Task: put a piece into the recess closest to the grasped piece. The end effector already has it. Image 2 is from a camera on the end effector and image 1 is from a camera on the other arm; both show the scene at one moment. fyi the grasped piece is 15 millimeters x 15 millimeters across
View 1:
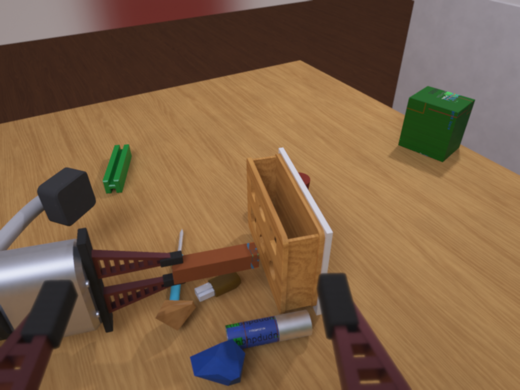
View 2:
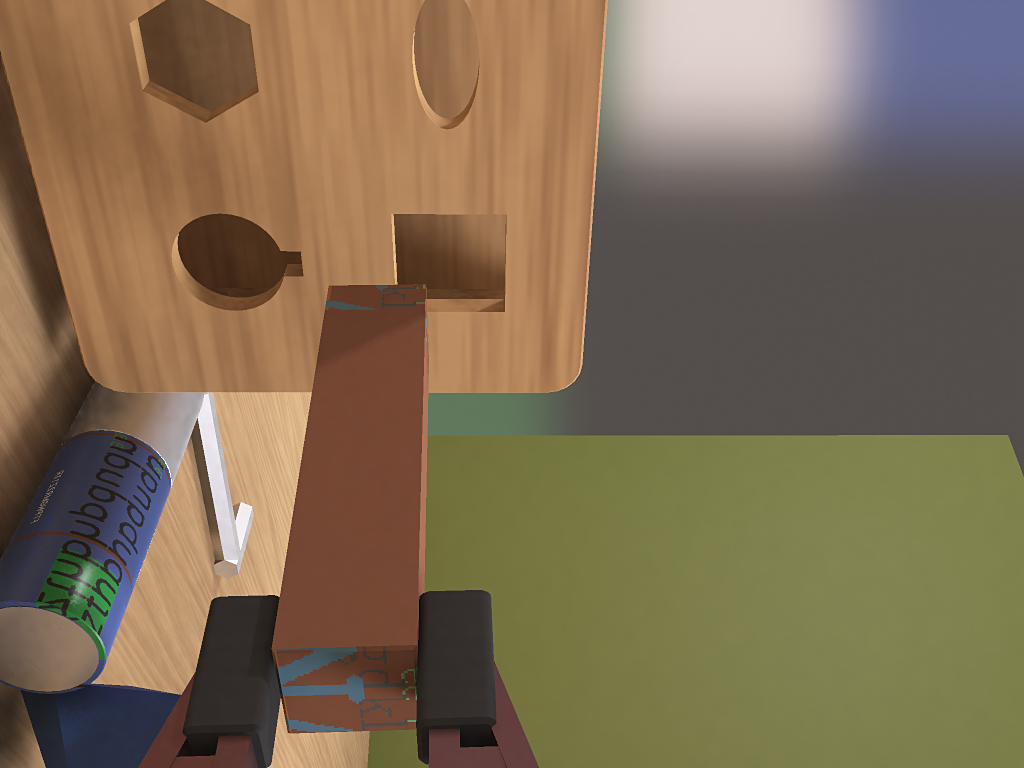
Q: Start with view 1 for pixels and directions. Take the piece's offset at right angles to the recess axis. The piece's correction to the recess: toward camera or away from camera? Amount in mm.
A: Toward camera, 5.9 mm.
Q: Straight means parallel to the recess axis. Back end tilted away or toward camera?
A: toward
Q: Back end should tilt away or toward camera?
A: away
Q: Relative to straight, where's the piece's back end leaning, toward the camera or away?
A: It's leaning toward the camera.
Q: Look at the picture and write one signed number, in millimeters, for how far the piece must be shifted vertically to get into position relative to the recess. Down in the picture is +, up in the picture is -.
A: -9.3 mm
